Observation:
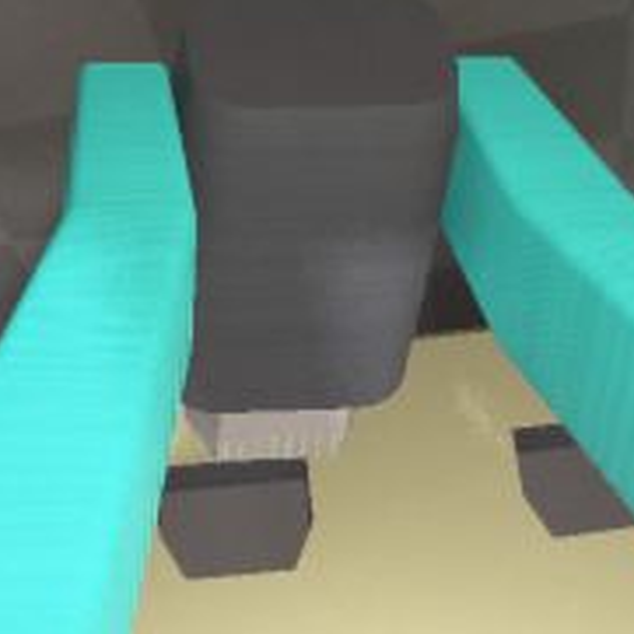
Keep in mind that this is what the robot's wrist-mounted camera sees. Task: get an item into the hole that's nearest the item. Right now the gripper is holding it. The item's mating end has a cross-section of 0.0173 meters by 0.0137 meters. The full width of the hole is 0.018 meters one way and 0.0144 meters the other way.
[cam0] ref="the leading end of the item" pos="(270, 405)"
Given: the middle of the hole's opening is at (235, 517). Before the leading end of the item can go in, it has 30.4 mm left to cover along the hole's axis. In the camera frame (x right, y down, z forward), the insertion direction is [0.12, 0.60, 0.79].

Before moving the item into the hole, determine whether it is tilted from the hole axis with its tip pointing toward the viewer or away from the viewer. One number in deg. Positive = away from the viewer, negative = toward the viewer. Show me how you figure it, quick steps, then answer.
If it were straight, the item would be seen about 23° from end-on
It's seen about 39° from end-on
Its back end leans 39 - 23 = 16° away from the viewer, so its tip points toward the viewer
So: -16
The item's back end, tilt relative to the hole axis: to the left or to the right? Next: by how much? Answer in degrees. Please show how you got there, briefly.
Tip at (270, 405)
30 mm back along its center line: (301, 188)
If it were straight, that would be at (270, 262)
The difference has a component of 34.5 px to the right
At about 11.74 px/mm, that's 34.5 / 11.74 = 2.9 mm
Its back end leans asin(2.9 / 30) = 6° that way, so its tip points to the left
So: Right, 6 degrees
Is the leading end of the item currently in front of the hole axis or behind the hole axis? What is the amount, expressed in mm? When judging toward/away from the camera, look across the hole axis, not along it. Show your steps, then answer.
Tip at (270, 405), hole at (235, 517)
Gap along the axis ≈ 30.4 mm
Pushed straight in, it lands at (268, 508)
Its miss has a component of 8.1 px away from the viewer
Scale that way ≈ 7.99 px/mm
Offset = 8.1 / 7.99 = 1.0 mm
So: Behind, 1.0 mm
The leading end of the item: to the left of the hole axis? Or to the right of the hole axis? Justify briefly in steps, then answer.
Tip at (270, 405), hole at (235, 517)
Gap along the axis ≈ 30.4 mm
Pushed straight in, it lands at (268, 508)
Its miss has a component of 33.6 px to the right
Scale that way ≈ 8.6 px/mm
Offset = 33.6 / 8.6 = 3.9 mm
So: Right
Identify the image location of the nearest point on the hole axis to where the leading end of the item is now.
(231, 415)
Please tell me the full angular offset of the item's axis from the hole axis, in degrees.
16 degrees
